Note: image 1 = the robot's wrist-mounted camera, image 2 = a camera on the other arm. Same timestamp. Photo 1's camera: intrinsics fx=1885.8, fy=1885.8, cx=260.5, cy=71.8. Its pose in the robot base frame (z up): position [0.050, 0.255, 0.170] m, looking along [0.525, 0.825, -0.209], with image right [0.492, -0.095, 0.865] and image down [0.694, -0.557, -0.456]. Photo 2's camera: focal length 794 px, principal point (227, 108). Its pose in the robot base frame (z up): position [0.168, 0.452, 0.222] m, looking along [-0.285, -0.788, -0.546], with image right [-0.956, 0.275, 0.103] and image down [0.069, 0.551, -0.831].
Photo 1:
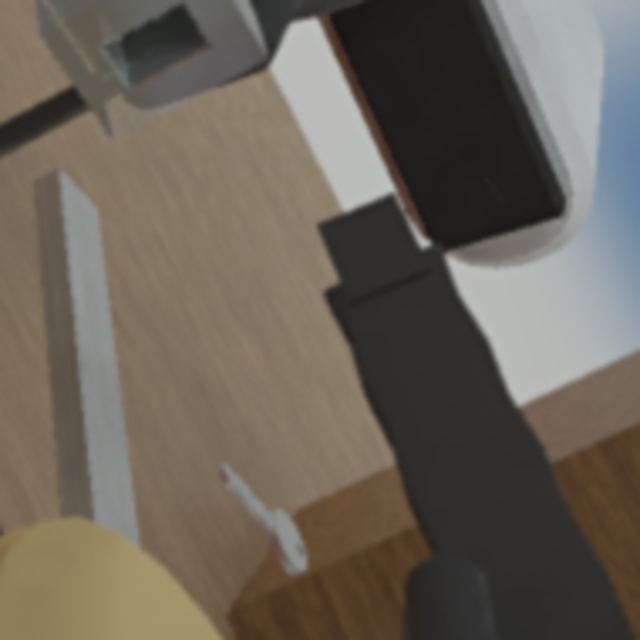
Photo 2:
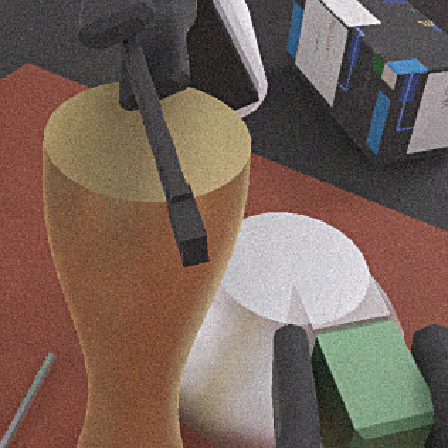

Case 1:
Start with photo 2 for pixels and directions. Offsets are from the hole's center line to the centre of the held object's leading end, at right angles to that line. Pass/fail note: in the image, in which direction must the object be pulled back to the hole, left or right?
Right
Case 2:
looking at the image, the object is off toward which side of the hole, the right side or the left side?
the left side
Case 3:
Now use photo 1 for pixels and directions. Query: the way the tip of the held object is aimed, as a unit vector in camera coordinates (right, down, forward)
[-0.22, -0.51, 0.83]
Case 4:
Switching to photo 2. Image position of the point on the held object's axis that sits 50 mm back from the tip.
(130, 47)
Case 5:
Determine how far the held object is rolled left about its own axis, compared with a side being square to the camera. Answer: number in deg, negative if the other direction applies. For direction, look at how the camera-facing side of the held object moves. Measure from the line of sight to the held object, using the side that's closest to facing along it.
-6.6
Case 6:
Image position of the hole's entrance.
(323, 306)
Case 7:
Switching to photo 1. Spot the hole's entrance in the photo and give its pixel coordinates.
(156, 47)
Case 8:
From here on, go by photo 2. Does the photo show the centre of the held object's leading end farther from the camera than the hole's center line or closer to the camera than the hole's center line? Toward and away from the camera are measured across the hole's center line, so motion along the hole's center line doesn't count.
closer
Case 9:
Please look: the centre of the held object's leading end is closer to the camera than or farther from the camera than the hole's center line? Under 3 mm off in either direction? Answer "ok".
closer
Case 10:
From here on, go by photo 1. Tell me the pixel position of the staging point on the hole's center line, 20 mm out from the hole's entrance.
(191, 193)
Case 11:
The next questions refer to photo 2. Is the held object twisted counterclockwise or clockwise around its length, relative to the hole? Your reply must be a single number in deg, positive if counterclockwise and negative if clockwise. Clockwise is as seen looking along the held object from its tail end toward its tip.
-7.7
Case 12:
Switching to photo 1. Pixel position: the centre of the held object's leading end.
(361, 225)
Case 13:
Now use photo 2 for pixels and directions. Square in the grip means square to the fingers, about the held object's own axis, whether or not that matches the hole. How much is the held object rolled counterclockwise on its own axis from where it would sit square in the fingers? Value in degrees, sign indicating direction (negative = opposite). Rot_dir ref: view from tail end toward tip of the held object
18.2
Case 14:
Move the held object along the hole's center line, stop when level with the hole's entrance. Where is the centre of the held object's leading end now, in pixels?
(209, 295)
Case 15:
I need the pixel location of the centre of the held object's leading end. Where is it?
(195, 251)
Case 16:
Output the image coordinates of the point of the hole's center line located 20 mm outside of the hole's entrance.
(282, 211)
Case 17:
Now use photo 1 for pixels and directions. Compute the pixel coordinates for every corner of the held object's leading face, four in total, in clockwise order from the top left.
(314, 223), (393, 190), (407, 227), (330, 259)
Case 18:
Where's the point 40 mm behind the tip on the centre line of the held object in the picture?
(532, 599)
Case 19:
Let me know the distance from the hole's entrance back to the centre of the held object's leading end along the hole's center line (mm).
8.1 mm
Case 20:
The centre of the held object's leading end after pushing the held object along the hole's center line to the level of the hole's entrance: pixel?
(340, 167)
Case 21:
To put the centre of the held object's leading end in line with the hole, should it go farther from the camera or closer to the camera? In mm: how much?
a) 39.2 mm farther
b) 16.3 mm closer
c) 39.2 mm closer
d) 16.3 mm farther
b
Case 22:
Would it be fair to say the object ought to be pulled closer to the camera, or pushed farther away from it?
pulled
